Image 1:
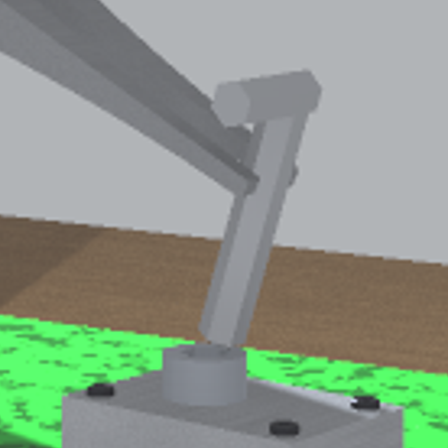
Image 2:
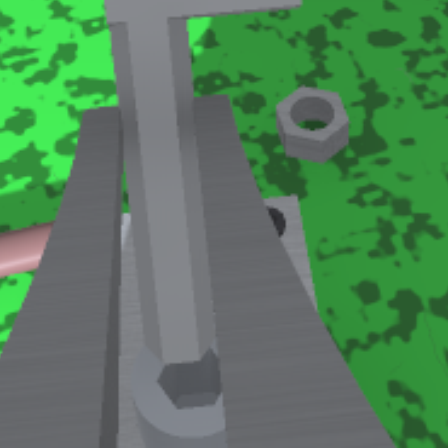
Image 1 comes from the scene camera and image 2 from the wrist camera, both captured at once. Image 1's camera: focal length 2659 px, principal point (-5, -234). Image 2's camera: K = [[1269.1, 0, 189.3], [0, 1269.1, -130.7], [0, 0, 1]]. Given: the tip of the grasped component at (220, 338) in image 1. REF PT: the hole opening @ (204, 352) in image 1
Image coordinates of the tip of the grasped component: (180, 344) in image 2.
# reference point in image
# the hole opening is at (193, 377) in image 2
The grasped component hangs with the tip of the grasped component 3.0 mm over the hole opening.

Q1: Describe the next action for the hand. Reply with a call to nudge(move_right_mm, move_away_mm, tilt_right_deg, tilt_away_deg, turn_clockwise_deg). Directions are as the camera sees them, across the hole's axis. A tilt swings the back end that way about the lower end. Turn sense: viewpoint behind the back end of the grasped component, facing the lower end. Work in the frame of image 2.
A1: nudge(1.2, -3.1, -1, -18, 0)
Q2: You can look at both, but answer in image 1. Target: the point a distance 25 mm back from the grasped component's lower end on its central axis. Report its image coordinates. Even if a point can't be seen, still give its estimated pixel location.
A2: (252, 224)
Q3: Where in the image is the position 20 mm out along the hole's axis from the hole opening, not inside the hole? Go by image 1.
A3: (204, 252)
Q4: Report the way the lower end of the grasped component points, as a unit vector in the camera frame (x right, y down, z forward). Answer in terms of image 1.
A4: [-0.23, 0.95, 0.22]
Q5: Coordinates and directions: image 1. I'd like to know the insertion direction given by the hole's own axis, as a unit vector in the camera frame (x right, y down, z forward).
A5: [0.00, 1.00, 0.00]
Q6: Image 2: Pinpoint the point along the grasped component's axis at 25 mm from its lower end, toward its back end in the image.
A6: (164, 185)
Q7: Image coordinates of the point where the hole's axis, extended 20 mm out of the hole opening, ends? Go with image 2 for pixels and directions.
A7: (182, 289)
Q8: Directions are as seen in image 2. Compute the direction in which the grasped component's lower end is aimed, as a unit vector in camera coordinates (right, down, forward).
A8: [0.08, 0.94, 0.32]
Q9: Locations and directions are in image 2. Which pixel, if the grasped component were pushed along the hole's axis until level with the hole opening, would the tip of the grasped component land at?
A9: (182, 357)
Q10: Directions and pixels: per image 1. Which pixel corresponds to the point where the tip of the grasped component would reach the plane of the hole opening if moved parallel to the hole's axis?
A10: (220, 353)
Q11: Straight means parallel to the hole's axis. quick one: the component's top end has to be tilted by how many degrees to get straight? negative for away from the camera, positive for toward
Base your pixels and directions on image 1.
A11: -12.0°
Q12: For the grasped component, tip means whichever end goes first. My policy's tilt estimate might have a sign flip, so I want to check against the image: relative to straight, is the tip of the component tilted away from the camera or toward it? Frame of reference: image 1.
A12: The tip is tilted away from the camera.
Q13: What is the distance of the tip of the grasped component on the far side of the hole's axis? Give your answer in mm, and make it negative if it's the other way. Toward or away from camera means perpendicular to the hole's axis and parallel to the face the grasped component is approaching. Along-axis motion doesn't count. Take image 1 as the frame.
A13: -1
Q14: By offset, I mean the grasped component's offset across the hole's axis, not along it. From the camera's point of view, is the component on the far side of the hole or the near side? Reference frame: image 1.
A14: The near side
